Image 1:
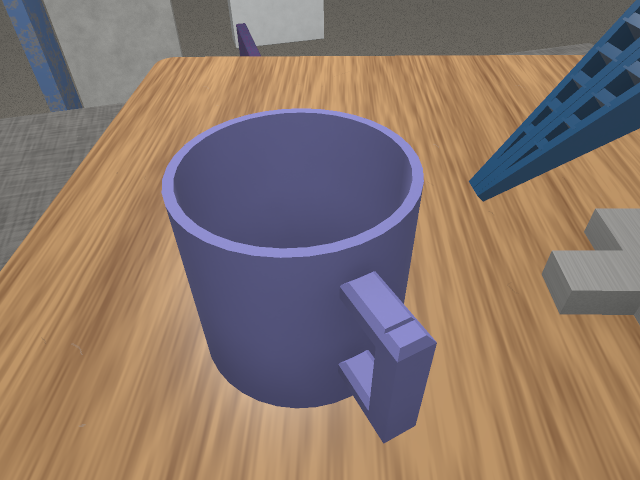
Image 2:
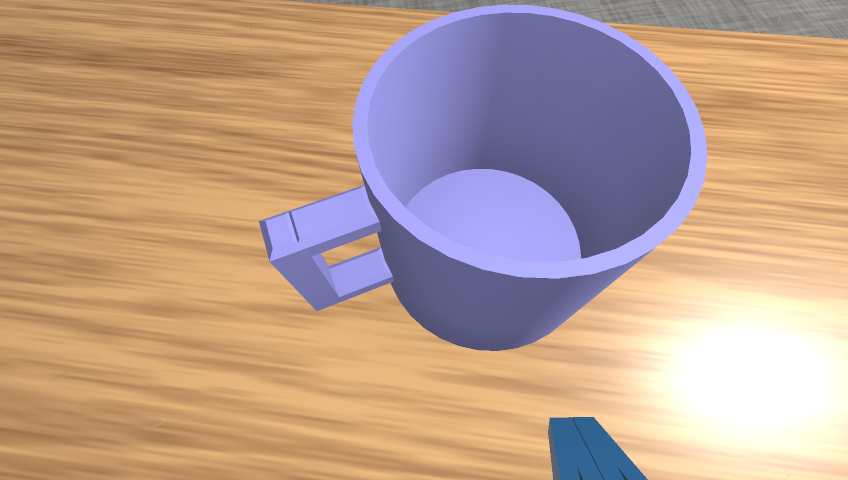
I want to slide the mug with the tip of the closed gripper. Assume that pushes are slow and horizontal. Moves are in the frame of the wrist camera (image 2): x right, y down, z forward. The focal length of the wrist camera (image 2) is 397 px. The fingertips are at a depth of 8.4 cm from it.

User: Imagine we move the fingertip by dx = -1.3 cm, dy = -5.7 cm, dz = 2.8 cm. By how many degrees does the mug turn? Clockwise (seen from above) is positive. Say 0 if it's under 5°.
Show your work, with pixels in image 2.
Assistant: The push goes from [570, 424] to [490, 177].
In image 2, it goes mostly up.
The center of mass is at [481, 216]. Projected to the push's height, it's at [491, 172].
The push's line passes through the center of mass.
Pushing up, through the center of mass, slides it with almost no turn.
Answer: 0
